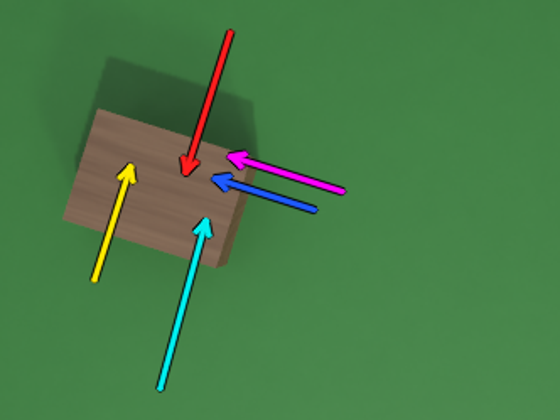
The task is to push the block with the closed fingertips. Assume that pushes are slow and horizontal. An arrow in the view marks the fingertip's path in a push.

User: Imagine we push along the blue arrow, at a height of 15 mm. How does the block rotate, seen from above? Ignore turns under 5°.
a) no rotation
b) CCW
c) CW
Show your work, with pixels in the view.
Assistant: The push goes from [314, 209] to [215, 178].
In the view, it goes mostly left.
The center of mass is at [164, 189].
The push's line passes above the center of mass.
Pushing left, above the center of mass, turns it counterclockwise.
Answer: b
